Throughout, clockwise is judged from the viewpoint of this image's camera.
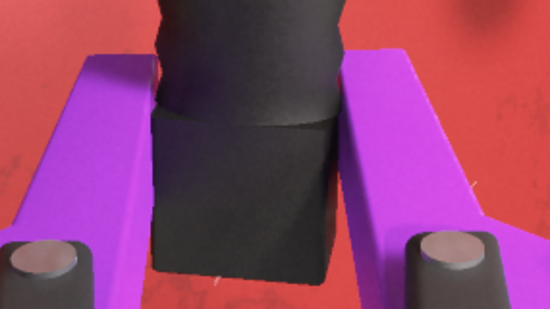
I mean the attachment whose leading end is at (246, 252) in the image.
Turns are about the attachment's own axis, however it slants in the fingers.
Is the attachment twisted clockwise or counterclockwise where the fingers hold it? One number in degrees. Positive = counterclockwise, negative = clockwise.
-10.2

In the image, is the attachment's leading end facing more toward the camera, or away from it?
away

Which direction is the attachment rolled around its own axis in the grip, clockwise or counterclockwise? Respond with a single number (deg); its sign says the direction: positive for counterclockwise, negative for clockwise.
-10.2
